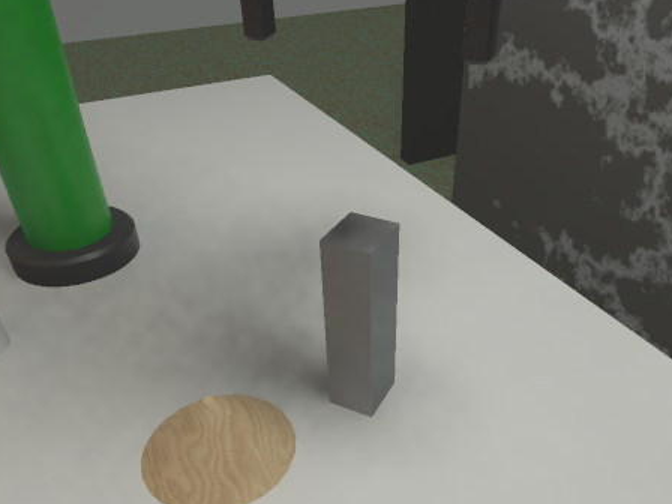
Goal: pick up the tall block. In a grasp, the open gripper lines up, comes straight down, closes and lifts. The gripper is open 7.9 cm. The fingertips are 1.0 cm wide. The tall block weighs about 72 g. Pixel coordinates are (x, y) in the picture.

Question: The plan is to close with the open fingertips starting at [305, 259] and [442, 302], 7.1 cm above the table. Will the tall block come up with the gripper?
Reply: Yes.
